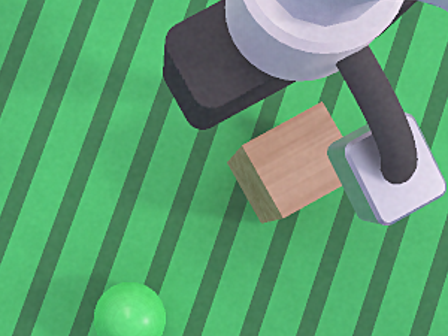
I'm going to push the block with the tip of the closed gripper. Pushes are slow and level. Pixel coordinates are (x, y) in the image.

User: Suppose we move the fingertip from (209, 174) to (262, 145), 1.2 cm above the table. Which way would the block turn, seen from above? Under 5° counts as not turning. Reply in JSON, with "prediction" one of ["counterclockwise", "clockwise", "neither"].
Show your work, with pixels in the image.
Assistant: In the image, it goes mostly right.
The center of mass is at (289, 167). Projected to the push's height, it's at (281, 172).
The push's line passes above the center of mass.
Pushing right, above the center of mass, turns it clockwise.
Answer: {"prediction": "clockwise"}
